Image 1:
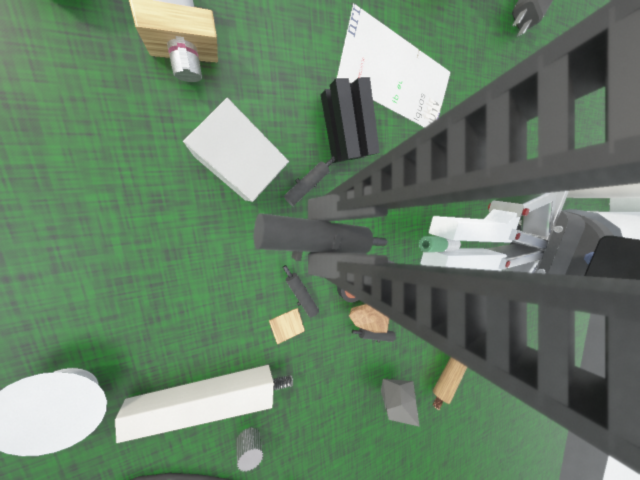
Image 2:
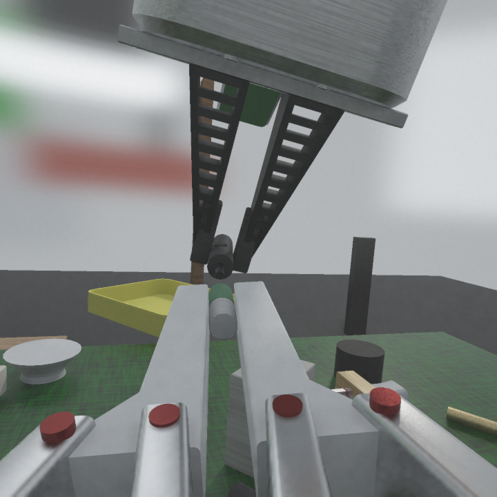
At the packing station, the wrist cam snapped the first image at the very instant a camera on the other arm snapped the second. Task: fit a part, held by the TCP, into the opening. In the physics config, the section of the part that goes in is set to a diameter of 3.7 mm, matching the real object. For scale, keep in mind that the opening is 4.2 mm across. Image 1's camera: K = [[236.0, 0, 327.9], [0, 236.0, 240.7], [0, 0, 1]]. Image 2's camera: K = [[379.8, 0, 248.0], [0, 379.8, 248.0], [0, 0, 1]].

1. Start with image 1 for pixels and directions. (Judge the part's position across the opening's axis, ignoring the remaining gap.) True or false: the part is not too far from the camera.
False
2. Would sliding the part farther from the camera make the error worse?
Yes
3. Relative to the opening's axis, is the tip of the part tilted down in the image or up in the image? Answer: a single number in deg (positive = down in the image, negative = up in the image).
4
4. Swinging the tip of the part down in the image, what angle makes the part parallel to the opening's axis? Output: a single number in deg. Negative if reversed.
-4
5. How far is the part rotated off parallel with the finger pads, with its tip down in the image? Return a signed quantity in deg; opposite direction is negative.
4
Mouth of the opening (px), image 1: (425, 244)
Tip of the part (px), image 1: (384, 242)
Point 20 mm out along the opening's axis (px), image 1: (397, 244)
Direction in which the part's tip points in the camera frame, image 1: [0.85, 0.06, 0.53]
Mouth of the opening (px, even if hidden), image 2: (220, 294)
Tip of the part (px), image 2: (219, 275)
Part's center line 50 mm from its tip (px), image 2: (222, 246)
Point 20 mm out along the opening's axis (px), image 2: (218, 274)
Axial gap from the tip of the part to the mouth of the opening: 25.9 mm
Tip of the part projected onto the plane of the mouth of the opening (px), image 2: (222, 300)
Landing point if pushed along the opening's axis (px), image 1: (421, 242)
